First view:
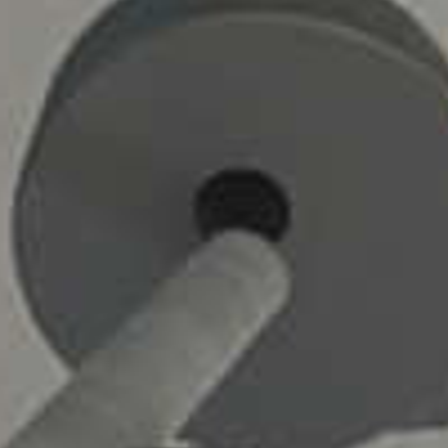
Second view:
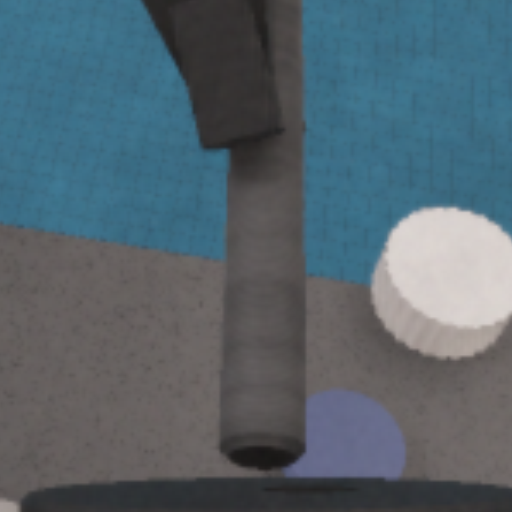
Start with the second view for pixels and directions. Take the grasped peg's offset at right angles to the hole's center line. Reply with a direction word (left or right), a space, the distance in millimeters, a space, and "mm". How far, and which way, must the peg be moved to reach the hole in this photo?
right 5 mm

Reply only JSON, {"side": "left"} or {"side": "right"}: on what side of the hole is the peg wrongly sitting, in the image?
{"side": "left"}

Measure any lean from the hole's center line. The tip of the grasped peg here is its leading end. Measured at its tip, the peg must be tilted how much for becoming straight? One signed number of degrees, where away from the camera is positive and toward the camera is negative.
+22°

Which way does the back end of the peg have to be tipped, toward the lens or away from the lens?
Toward the lens

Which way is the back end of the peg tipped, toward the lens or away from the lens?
Away from the lens
